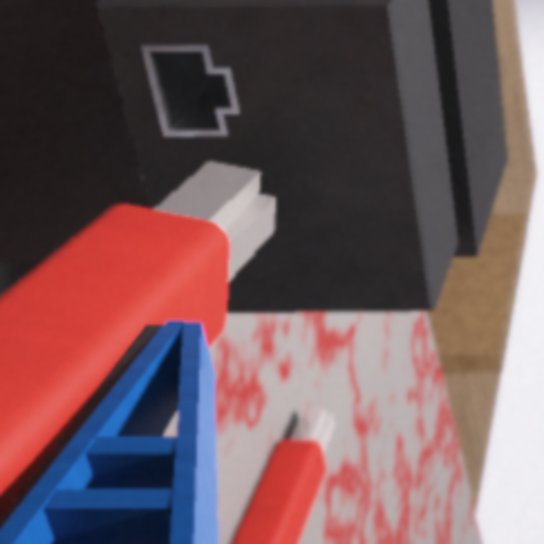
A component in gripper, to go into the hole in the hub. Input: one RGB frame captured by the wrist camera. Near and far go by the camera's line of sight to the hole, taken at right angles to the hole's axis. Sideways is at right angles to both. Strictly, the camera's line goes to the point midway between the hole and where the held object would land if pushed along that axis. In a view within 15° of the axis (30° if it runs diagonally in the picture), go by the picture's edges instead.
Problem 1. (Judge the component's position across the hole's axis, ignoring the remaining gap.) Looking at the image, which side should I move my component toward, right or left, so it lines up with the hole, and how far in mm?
Left, 13.6 mm
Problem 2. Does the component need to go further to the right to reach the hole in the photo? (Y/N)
N
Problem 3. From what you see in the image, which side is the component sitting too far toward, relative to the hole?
The right
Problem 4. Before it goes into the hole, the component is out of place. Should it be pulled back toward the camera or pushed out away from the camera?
Pulled back
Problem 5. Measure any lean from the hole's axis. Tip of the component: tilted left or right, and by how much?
Right by 7.3°
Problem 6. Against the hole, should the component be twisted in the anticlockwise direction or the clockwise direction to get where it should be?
anticlockwise
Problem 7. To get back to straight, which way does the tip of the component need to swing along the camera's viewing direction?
Toward the camera
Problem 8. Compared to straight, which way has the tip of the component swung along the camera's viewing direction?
Away from the camera
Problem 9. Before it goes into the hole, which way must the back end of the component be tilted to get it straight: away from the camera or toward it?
The back end must be tilted 2.4° away from the camera.
